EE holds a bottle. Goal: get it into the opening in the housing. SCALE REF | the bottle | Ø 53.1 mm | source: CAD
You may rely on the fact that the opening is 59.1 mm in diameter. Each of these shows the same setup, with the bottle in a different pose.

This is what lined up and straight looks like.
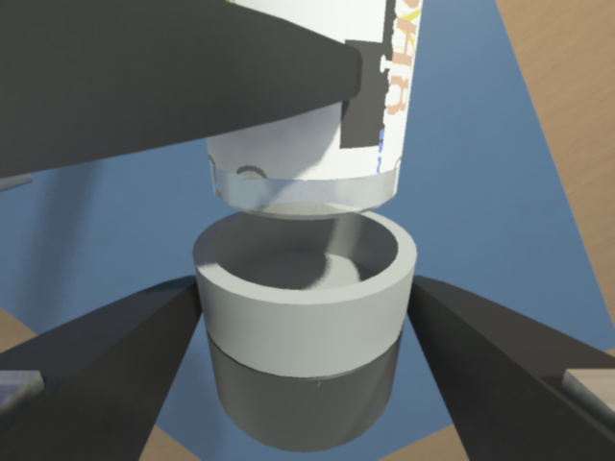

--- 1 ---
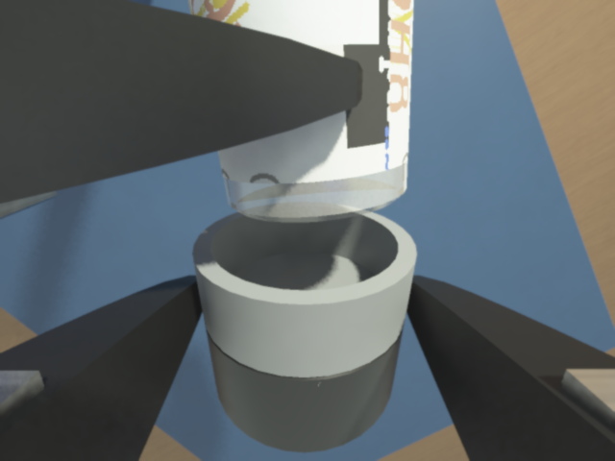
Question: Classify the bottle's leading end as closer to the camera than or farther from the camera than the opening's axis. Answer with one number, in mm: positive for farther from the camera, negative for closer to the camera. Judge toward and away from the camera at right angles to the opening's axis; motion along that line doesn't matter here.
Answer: 1
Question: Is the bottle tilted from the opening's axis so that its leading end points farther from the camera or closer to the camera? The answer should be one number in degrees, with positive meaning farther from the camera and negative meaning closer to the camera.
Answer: -3
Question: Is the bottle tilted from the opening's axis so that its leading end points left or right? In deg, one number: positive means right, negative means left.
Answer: 5
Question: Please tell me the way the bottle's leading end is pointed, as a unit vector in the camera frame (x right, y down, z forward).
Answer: [0.09, 0.93, 0.37]

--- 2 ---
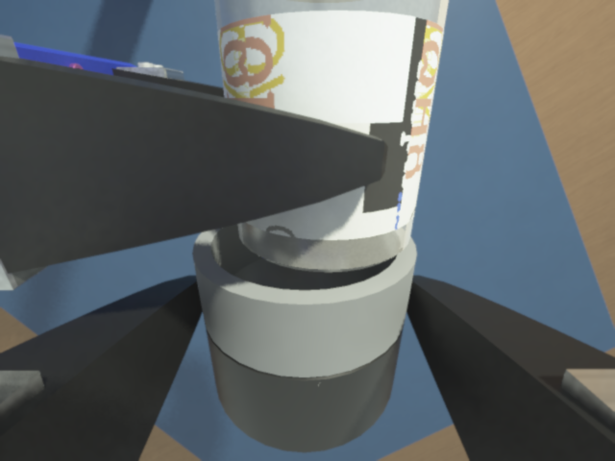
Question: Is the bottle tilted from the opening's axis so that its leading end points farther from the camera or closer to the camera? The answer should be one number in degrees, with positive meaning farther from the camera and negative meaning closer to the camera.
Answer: 0
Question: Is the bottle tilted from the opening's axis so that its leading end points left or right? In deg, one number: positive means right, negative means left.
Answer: 0
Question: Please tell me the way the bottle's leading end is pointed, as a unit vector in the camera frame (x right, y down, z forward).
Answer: [0.00, 0.91, 0.41]
